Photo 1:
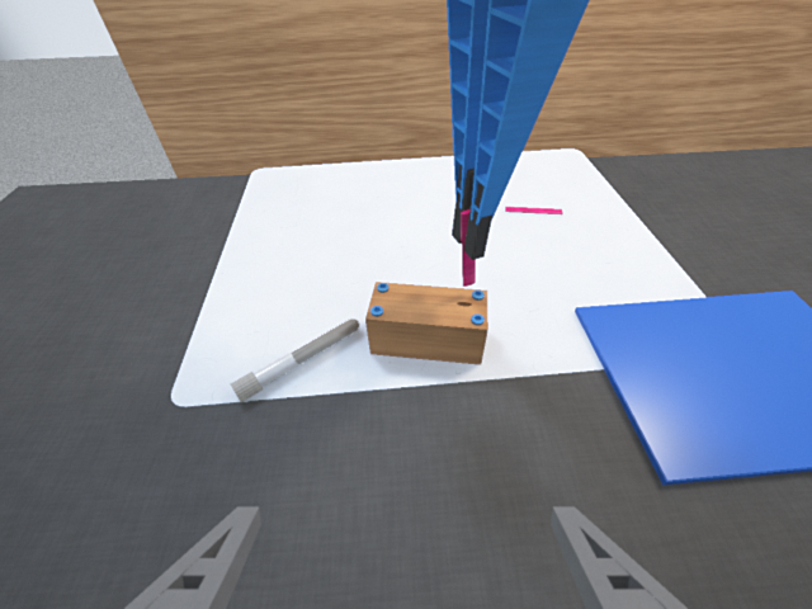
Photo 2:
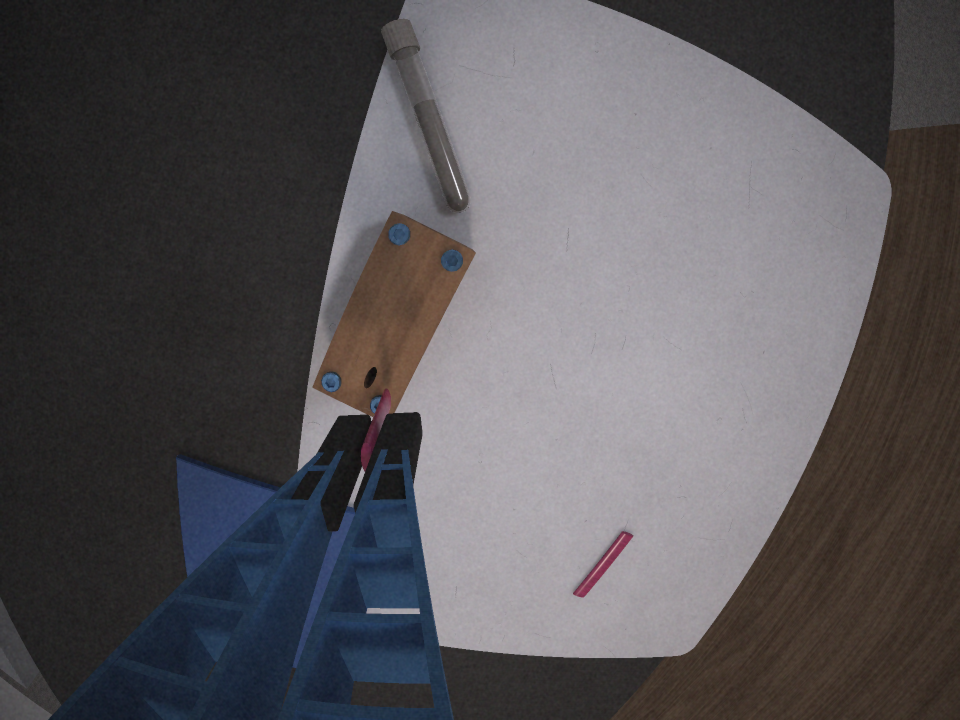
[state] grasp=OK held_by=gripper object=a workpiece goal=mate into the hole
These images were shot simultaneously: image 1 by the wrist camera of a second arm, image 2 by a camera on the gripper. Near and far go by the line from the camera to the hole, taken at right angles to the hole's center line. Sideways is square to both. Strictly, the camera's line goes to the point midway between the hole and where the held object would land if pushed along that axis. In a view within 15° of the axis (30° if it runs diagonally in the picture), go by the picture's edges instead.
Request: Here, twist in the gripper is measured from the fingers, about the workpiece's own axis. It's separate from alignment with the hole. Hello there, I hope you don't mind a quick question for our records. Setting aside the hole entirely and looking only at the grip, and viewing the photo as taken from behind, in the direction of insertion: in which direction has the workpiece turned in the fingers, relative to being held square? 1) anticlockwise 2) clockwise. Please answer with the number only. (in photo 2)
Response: 2

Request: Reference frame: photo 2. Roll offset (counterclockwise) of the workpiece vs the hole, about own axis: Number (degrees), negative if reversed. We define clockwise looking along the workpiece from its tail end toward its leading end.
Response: 27

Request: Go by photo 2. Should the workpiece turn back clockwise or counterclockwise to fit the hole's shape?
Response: clockwise

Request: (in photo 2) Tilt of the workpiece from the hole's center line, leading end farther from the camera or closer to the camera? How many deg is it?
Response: 5° farther

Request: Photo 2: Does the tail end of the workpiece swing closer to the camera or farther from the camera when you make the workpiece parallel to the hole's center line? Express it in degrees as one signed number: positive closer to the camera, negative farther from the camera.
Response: -5

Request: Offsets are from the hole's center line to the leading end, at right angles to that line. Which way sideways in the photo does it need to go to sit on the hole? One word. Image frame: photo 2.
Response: left

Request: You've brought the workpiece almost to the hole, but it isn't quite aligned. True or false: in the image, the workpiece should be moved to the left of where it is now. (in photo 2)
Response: True

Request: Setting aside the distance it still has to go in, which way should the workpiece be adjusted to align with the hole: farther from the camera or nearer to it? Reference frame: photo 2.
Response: Nearer

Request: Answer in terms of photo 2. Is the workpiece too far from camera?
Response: Yes
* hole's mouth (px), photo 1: [464, 304]
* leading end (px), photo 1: [468, 284]
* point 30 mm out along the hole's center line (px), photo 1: [469, 261]
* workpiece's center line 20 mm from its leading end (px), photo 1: [468, 255]
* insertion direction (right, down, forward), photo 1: [0.02, 0.69, 0.72]
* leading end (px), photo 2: [386, 400]
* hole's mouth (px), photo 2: [370, 377]
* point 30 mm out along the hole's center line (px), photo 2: [350, 412]
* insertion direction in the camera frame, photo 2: [-0.05, -0.28, 0.96]
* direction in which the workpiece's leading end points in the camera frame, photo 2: [-0.10, -0.20, 0.97]
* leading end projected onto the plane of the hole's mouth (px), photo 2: [389, 391]
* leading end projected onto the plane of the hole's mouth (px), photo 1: [467, 294]
